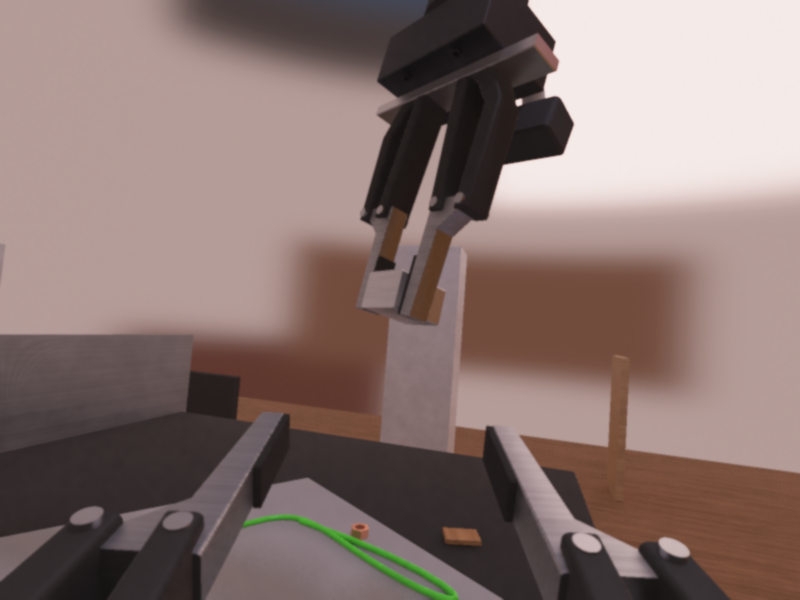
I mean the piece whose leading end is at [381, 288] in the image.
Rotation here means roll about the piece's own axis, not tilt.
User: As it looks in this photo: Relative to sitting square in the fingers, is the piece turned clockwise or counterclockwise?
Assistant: Counterclockwise
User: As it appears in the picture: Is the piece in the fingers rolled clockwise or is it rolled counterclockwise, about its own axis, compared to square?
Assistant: Counterclockwise
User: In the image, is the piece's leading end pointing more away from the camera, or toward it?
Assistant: Toward
